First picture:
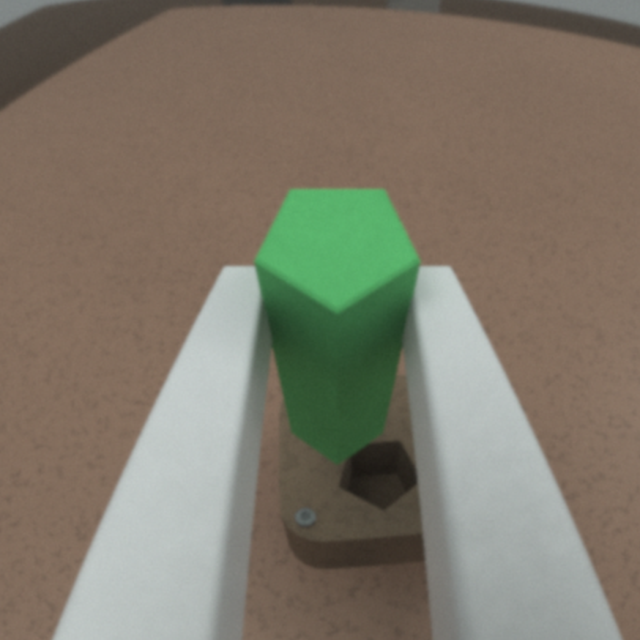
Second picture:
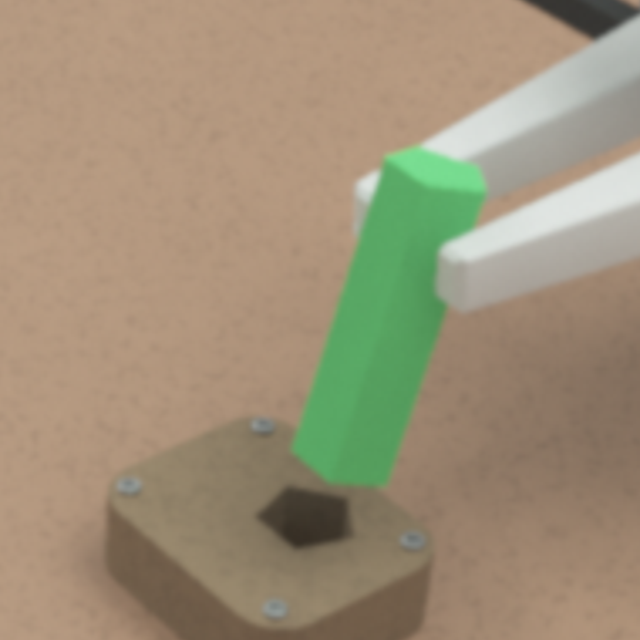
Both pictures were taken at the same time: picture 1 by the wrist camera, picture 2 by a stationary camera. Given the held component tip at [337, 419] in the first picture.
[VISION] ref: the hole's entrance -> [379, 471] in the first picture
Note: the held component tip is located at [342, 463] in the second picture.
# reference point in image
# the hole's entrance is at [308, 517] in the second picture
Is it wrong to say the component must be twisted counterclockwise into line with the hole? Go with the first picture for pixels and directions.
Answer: No
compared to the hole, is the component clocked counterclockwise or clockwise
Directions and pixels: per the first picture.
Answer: clockwise
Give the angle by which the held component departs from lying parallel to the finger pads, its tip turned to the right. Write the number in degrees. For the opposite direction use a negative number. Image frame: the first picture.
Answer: 0
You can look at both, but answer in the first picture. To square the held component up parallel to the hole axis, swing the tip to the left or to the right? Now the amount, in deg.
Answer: Right, 2°
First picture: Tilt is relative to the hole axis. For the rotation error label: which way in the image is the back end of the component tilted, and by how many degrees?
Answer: Right, 2°
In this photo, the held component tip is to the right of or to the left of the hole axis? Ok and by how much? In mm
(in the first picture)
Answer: Left, 9 mm
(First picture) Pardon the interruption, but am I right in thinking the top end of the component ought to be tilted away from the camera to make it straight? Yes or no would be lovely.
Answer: Yes
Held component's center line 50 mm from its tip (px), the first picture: [337, 273]
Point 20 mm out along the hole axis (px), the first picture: [382, 419]
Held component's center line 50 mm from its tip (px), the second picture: [427, 206]
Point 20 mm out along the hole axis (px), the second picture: [316, 430]
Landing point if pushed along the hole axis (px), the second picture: [333, 545]
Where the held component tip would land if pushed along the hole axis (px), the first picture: [339, 468]
